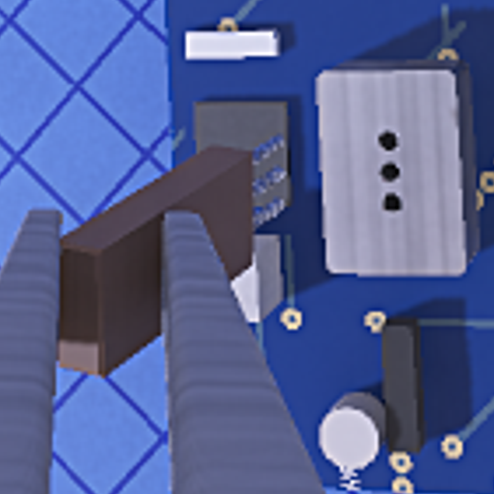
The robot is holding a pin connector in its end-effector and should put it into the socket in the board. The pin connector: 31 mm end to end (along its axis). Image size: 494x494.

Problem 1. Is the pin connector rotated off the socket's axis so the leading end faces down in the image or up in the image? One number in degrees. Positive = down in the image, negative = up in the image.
-9

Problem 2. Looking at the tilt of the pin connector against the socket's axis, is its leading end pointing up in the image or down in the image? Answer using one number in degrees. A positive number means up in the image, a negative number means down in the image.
9

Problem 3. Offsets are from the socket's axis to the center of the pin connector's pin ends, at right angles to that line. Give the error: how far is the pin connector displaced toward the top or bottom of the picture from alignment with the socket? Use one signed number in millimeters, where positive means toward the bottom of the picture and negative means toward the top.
-1 mm

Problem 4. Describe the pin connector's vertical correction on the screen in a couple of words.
Move it down

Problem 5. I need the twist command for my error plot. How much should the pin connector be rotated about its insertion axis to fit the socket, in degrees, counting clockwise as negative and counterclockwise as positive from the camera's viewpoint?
6°

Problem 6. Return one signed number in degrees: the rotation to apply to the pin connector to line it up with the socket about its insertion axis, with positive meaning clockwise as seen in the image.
-6

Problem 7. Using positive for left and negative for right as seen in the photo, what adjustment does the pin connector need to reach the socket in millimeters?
-7 mm

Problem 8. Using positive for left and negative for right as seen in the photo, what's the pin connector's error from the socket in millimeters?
+7 mm

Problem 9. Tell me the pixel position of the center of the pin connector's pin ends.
[279, 172]

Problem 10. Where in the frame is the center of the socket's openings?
[390, 172]

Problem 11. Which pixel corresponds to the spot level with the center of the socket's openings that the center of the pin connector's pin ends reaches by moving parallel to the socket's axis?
[311, 151]
